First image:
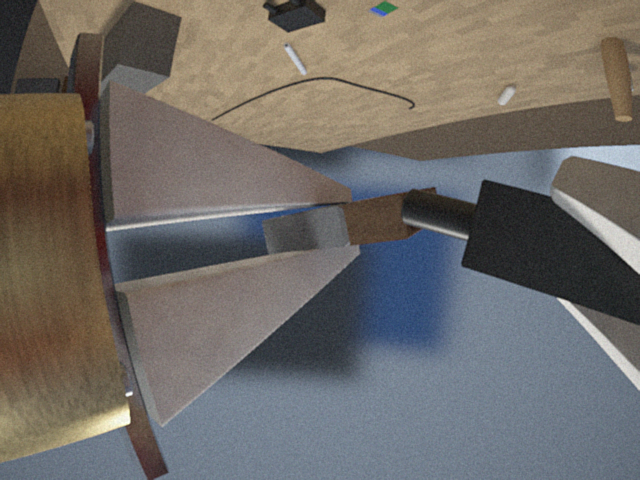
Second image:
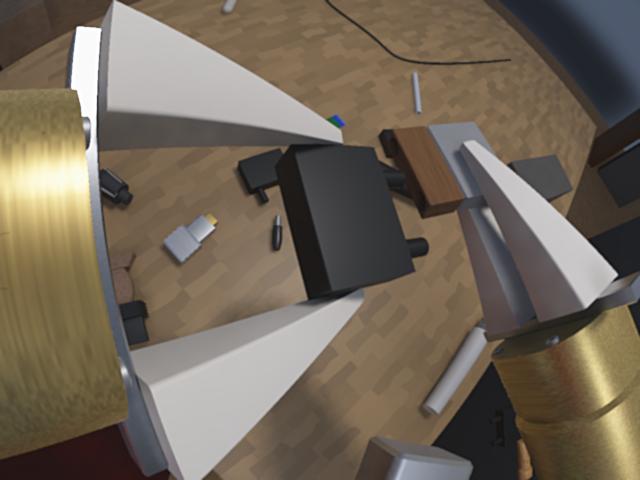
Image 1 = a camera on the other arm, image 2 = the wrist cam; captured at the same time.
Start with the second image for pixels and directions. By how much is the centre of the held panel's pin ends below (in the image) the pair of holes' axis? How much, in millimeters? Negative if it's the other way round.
14.9
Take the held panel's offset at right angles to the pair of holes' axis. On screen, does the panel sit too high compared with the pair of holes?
No
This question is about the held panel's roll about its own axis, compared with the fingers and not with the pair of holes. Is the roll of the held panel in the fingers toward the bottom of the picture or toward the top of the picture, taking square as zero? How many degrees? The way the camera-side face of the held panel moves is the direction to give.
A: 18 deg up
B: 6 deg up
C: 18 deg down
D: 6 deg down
A
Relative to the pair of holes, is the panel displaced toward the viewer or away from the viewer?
Toward the viewer
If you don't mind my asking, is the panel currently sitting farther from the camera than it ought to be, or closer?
closer
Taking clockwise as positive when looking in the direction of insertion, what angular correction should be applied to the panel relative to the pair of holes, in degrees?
-11°
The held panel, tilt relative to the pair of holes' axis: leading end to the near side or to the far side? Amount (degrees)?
21 deg to the far side
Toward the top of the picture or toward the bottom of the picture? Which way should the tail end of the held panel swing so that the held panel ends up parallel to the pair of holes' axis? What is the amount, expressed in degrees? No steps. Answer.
6 deg down
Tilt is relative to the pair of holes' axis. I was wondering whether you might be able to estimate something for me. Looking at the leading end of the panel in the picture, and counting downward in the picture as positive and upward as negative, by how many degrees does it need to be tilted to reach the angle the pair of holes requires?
-6°
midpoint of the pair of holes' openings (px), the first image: (424, 208)
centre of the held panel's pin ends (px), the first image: (426, 210)
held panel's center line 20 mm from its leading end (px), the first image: (511, 234)
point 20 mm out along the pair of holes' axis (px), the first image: (495, 197)
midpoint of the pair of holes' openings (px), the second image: (406, 172)
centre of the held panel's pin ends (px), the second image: (411, 211)
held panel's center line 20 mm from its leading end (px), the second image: (370, 215)
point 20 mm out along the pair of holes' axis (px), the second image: (359, 180)
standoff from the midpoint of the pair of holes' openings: 5.0 mm
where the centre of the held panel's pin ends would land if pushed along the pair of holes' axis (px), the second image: (423, 209)
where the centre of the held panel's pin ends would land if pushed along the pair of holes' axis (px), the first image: (406, 213)
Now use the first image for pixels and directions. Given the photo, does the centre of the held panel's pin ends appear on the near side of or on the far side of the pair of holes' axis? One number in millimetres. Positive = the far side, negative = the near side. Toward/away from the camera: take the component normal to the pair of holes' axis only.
-16.8
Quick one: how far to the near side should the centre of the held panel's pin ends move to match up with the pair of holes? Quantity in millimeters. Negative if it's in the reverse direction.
-16.8
